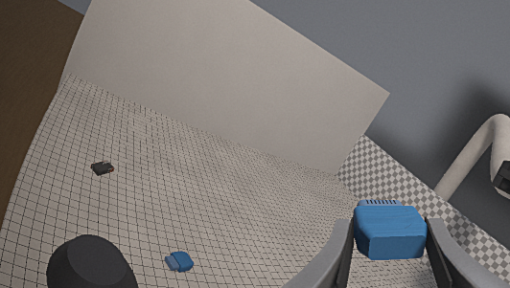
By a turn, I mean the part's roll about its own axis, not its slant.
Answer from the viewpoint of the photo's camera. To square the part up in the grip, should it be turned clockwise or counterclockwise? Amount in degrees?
Counterclockwise, 6°
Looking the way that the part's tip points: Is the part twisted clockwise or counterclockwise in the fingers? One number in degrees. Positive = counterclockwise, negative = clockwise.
-6
